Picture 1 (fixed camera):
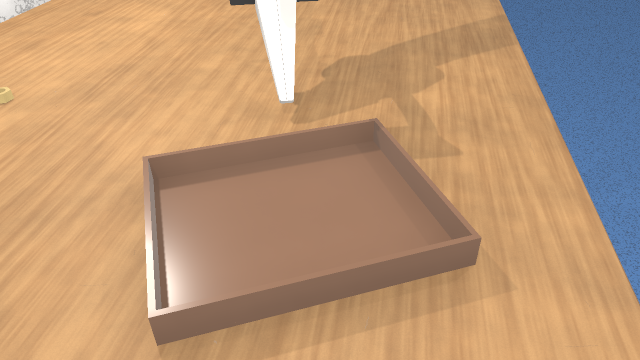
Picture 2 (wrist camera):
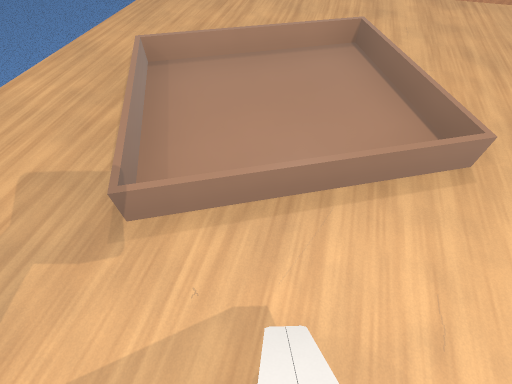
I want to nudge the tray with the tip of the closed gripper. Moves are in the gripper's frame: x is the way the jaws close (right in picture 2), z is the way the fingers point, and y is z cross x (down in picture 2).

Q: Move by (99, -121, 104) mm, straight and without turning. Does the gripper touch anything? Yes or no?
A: No
